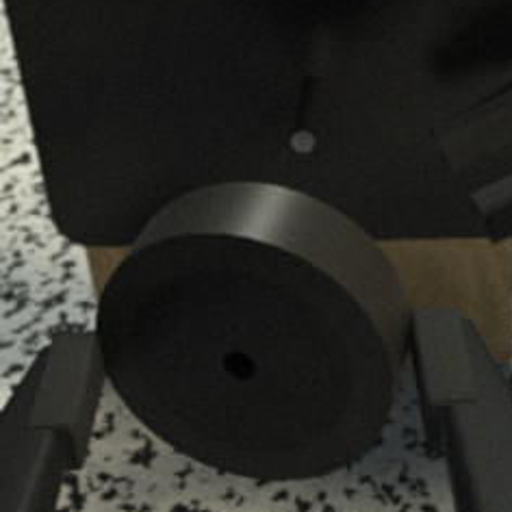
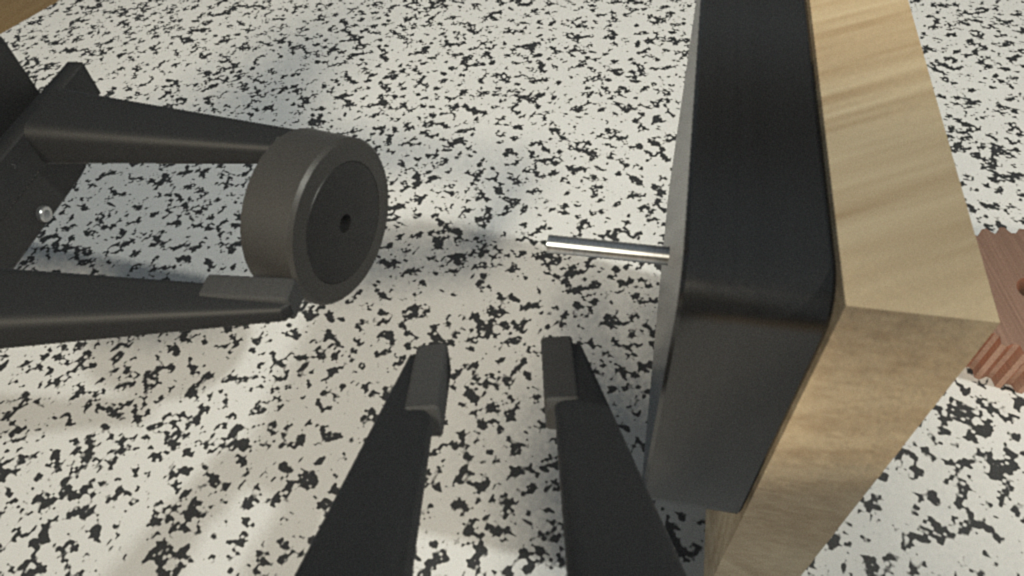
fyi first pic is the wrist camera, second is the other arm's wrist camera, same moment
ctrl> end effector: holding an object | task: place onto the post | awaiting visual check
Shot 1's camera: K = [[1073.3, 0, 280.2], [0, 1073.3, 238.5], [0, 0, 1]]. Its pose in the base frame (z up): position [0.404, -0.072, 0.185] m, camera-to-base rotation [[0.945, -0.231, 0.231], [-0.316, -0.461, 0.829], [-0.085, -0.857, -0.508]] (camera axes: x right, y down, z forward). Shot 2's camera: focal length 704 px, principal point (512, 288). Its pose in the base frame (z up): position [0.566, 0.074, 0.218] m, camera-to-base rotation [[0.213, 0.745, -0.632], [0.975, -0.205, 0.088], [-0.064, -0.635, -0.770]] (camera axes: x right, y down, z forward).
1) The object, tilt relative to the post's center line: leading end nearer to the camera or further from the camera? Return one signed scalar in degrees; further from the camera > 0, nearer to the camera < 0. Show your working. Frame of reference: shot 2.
Leading end at (345, 223)
10 mm back along its center line: (311, 214)
If it were straight, that would be at (307, 219)
The difference has a component of 2.7 px further from the camera
At about 1.88 px/mm, that's 2.7 / 1.88 = 1.4 mm
Its tail end leans asin(1.4 / 10) = 8° that way, so its leading end points nearer to the camera
Final answer: -8
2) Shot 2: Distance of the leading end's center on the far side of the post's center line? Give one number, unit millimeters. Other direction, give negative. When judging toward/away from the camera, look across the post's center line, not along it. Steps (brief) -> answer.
Shot 2: leading end at (345, 223), post at (548, 243)
Shot 1: leading end at (268, 306), post at (303, 141)
Let g be the gap along the axis, d the offset away from shot 2's camera, and s the offset downward in shot 2
s ≈ 0.3 mm
In shot 2 it looks 49.9 mm out along the axis: 0.99 g - 0.13 d = 49.9
In shot 1 it looks 24.2 mm out along the axis: 0.44 g + 0.78 d + 0.44 s = 24.2
Solving: g = 50.7 mm, d = 2.3 mm
Final answer: 2.3
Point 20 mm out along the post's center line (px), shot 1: (294, 194)
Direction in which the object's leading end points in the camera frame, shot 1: [0.28, -0.53, 0.80]
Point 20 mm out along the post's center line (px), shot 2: (463, 234)
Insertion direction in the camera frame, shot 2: [0.98, 0.11, -0.18]
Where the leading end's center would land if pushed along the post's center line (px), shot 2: (549, 244)
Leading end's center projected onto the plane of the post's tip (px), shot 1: (297, 150)
